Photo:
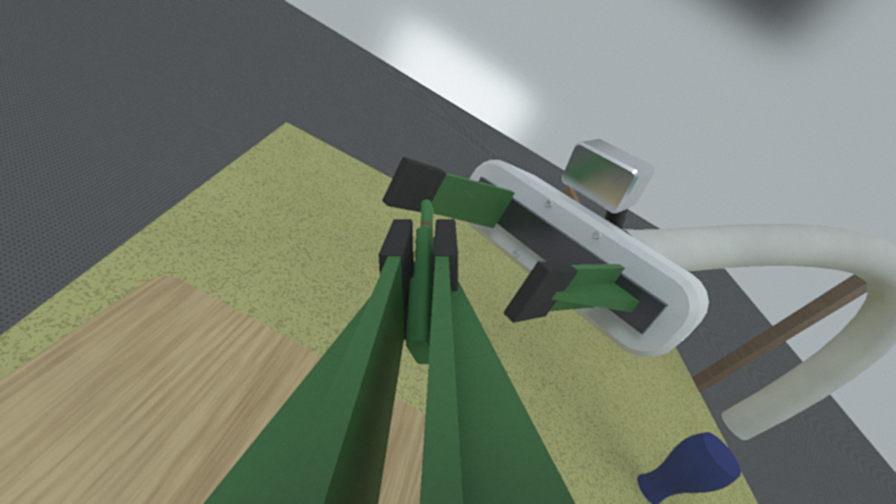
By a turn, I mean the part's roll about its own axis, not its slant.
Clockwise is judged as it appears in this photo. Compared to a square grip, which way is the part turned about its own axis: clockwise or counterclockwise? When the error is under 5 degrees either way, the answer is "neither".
counterclockwise
